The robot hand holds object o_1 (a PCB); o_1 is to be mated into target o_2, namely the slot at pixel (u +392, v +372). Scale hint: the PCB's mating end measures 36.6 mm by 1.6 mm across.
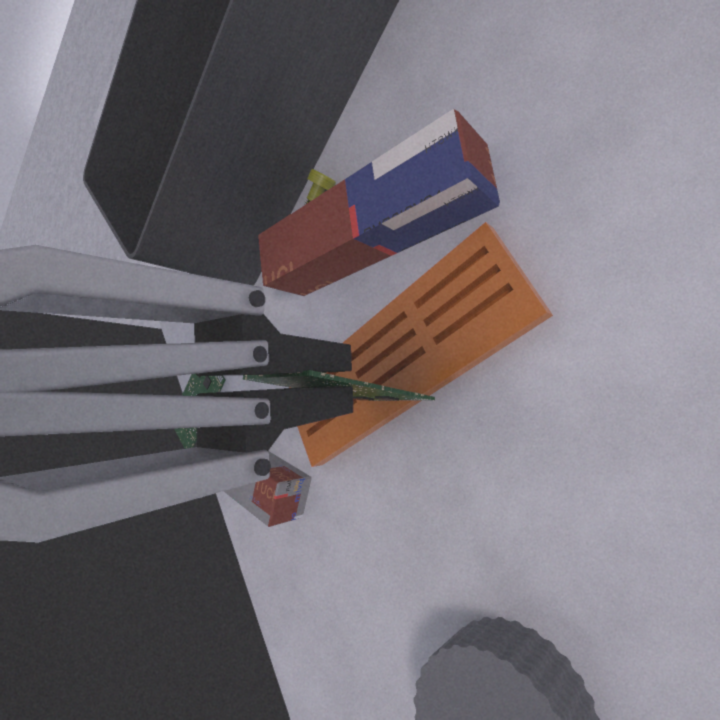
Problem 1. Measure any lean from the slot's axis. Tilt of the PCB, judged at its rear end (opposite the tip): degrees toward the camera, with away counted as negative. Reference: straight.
-4°
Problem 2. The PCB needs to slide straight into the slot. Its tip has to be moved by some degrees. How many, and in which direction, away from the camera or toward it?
4 degrees, away from the camera.
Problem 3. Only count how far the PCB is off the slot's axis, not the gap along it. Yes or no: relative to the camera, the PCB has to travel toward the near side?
No
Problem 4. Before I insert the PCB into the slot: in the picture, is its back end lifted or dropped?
Lifted
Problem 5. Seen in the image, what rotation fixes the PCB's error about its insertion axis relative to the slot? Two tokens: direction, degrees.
anticlockwise 29
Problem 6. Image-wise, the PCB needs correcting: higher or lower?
Higher
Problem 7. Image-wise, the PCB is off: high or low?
Low
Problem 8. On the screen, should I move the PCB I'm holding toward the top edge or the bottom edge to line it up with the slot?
top
